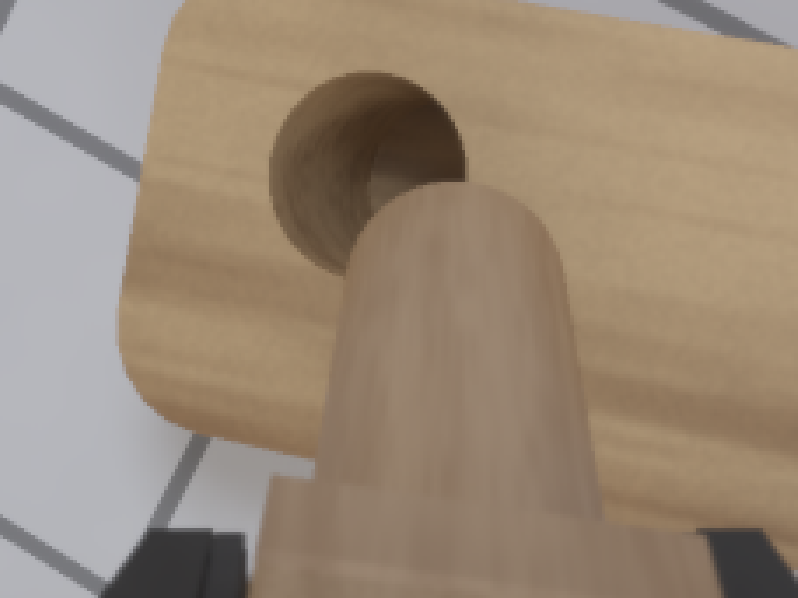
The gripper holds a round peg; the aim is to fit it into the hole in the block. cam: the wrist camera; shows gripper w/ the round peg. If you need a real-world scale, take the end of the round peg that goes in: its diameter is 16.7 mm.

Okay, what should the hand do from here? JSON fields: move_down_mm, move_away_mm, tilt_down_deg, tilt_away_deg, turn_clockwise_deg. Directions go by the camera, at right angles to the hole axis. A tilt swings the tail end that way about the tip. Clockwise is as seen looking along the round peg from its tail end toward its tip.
{"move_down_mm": -8.4, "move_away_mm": 11.3, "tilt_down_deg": -16, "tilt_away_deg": 16, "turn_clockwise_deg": 0}

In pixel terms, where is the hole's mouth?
(367, 176)

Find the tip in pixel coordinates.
(455, 287)

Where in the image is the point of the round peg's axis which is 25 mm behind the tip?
(455, 405)

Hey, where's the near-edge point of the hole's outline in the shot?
(467, 181)

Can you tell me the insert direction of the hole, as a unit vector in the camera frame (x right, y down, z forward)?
[0.26, -0.05, 0.96]

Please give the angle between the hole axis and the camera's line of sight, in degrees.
17.5

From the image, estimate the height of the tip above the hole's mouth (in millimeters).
11.9

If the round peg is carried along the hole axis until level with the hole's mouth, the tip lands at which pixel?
(492, 286)

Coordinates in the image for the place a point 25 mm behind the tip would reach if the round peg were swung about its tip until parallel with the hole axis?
(355, 291)
